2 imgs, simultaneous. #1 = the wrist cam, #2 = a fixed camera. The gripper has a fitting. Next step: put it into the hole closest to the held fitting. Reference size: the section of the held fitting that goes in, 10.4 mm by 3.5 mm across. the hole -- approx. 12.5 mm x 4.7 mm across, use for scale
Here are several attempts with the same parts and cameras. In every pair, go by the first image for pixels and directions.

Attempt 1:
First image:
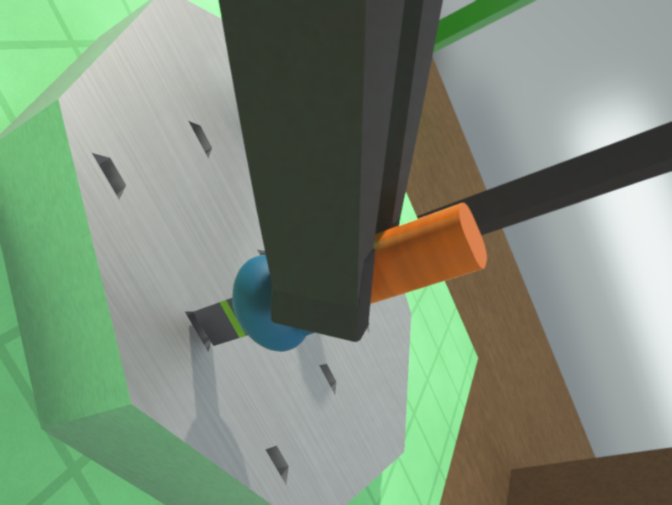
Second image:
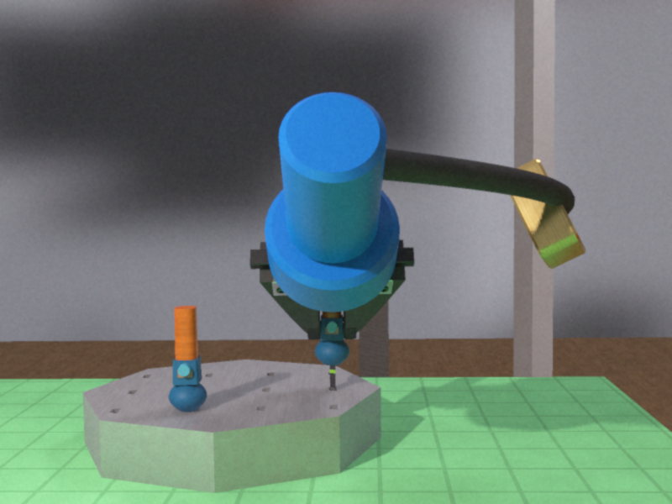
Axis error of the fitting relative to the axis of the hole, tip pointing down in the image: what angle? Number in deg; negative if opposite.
0
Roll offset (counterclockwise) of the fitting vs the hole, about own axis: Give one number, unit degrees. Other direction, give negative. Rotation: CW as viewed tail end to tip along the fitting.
0
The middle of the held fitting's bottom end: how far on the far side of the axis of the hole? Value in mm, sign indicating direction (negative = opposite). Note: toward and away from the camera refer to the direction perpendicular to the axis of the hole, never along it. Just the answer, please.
0
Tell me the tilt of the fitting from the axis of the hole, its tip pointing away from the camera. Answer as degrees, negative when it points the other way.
0
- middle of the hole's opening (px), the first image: (201, 327)
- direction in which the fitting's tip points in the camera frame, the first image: [-0.84, 0.30, 0.45]

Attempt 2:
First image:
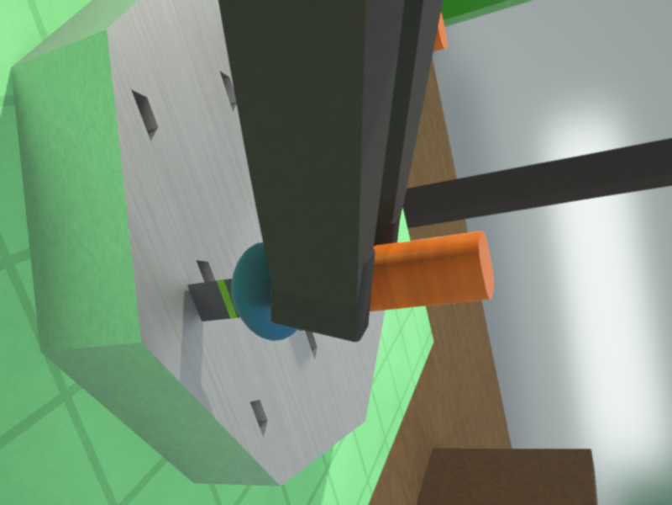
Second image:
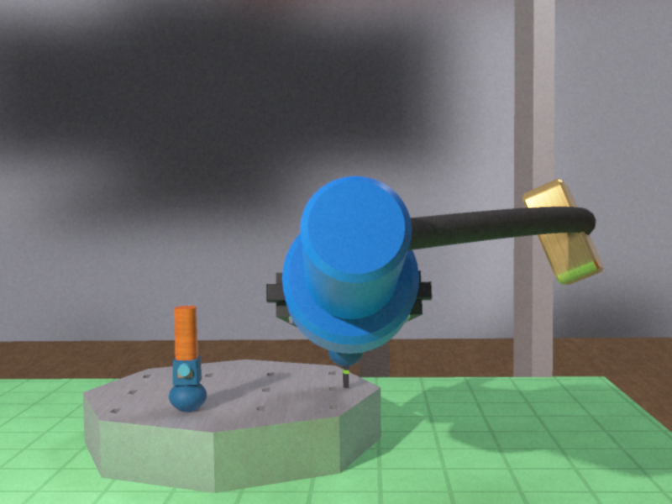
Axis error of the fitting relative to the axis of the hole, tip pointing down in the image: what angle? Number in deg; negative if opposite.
0
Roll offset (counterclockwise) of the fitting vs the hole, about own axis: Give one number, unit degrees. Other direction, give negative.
0
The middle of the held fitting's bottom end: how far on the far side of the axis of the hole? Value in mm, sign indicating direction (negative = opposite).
-7
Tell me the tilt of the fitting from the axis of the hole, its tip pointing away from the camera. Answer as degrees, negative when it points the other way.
0
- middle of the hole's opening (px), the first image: (208, 278)
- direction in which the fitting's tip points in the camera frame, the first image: [-0.90, 0.13, 0.41]

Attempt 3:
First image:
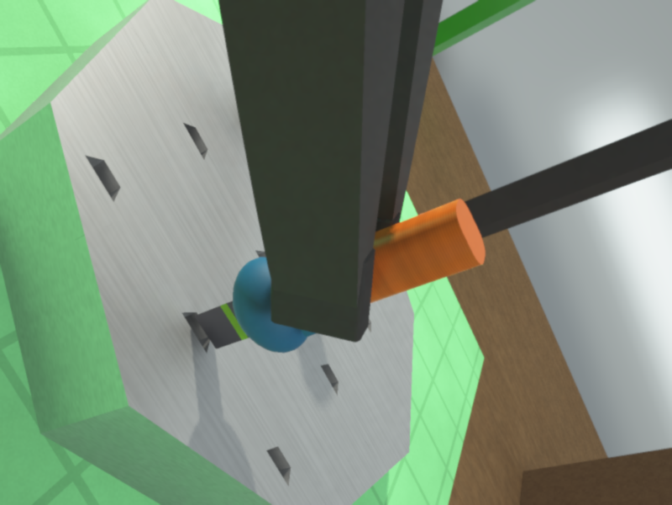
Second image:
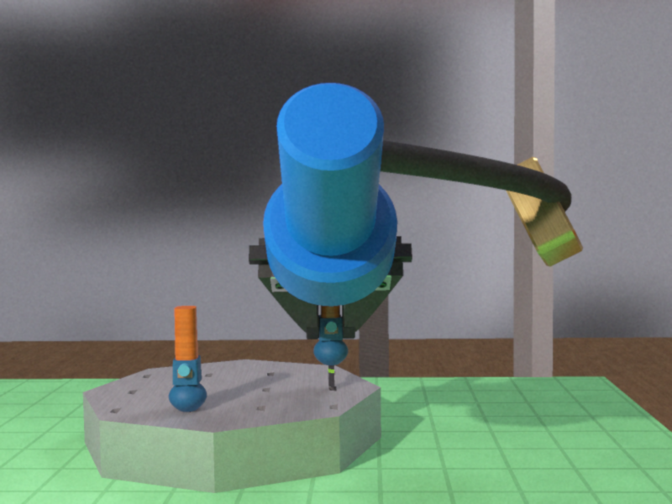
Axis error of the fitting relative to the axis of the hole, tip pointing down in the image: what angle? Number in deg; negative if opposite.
0
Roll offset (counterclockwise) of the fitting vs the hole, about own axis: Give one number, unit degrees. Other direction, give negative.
3
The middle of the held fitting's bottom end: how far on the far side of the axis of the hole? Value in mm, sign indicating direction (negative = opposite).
1
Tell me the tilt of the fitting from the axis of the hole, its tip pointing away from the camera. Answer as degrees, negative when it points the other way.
0
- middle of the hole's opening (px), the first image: (199, 328)
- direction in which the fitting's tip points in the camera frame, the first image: [-0.83, 0.33, 0.46]

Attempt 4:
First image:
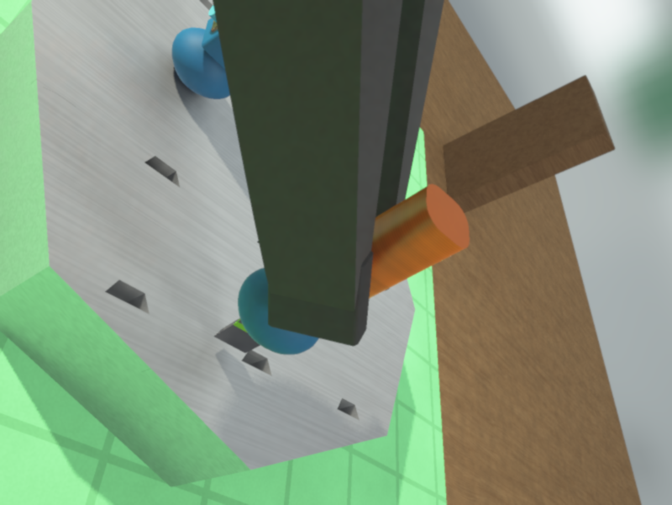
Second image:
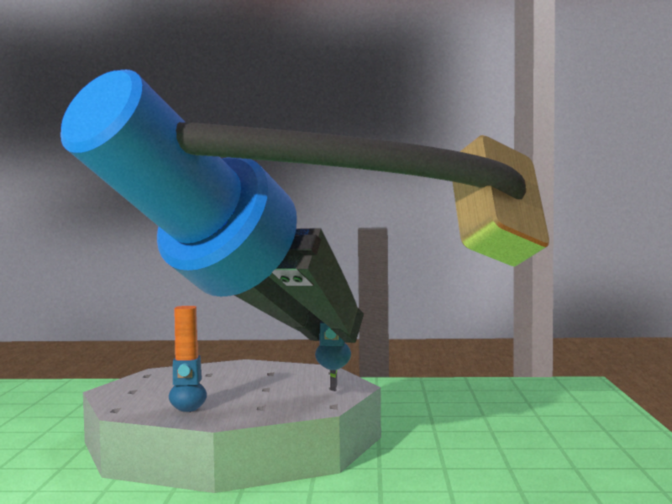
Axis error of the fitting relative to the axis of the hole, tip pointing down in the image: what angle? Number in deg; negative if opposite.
5
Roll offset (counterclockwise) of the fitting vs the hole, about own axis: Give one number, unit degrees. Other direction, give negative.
-7
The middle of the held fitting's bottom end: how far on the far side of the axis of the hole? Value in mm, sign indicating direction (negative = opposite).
-12
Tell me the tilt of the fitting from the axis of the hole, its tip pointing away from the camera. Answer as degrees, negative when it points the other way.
7
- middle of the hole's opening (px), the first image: (257, 361)
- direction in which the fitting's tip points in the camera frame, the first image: [-0.69, 0.41, 0.60]
